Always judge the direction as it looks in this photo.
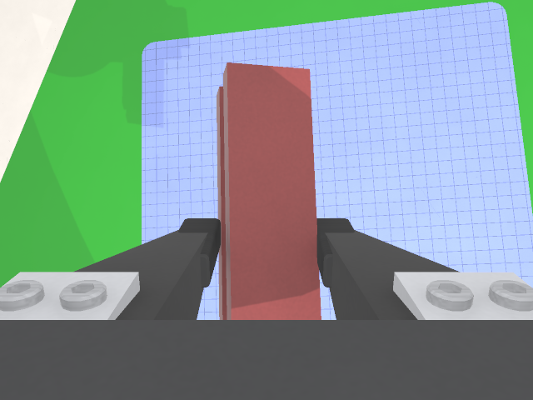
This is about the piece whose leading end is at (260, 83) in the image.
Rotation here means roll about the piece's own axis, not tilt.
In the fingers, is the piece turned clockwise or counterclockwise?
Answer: Clockwise

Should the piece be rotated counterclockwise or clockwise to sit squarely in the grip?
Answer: Counterclockwise
